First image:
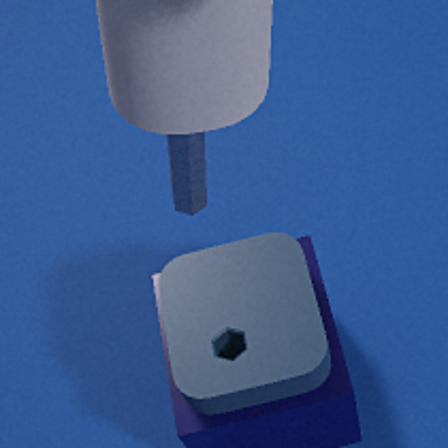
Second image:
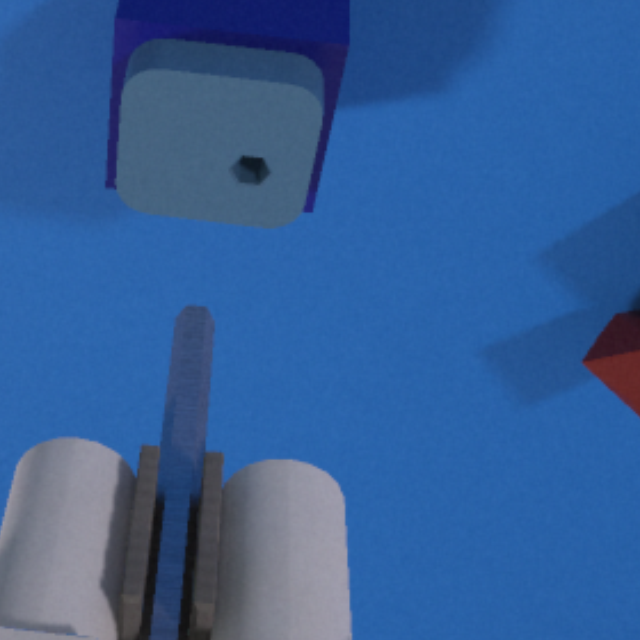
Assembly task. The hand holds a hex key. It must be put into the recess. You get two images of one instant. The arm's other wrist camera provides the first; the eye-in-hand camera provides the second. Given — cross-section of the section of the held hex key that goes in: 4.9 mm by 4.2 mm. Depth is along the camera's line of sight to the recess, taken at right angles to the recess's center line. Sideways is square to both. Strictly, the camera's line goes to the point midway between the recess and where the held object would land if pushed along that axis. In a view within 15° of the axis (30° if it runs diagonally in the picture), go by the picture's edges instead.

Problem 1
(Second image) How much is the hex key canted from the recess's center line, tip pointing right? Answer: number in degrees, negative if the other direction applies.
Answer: -1

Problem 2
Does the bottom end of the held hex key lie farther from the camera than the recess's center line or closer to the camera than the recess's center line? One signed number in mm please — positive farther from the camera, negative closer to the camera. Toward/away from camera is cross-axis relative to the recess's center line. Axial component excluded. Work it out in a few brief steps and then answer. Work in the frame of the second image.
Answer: The second image: tip at [195, 318], recess at [250, 172]
The first image: tip at [189, 202], recess at [229, 344]
Let g be the gap along the axis, d the offset away from the second image's camera, and s the offset to the right in the second image
s ≈ -5.2 mm
In the second image it looks 18.1 mm out along the axis: 0.63 g + 0.78 d + 0.02 s = 18.1
In the first image it looks 2.7 mm across the axis (right is positive): -0.99 d - 0.16 s = 2.7
Solving: g = 31.2 mm, d = -1.9 mm
Answer: -1.9

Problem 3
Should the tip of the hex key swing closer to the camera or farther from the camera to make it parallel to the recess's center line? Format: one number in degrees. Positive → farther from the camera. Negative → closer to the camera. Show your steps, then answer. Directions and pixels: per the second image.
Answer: If it were straight, the hex key would be seen about 45° from end-on
It's seen about 35° from end-on
Its rear end leans 45 - 35 = 10° closer to the camera, so its tip points farther from the camera
Answer: -10
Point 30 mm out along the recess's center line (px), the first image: [184, 244]
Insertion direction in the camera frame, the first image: [0.16, 0.59, 0.79]
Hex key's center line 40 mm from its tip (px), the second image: [172, 550]
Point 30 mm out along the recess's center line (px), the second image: [236, 325]
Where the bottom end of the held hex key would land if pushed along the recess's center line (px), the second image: [214, 157]
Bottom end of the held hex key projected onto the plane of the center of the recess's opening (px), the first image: [234, 313]

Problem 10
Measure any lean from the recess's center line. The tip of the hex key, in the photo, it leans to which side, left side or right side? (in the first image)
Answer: left

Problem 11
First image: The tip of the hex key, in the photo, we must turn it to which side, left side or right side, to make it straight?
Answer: right
